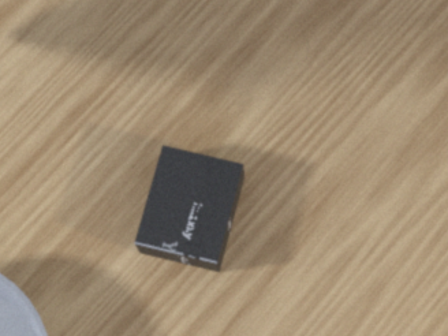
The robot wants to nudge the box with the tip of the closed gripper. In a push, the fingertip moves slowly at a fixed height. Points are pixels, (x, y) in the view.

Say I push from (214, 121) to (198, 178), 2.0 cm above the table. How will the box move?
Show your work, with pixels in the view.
In the view, it goes mostly down.
The center of mass is at (191, 209).
The push's line passes through the center of mass.
Pushing down, through the center of mass, slides it with almost no turn.
Answer: It slides along with almost no turn.
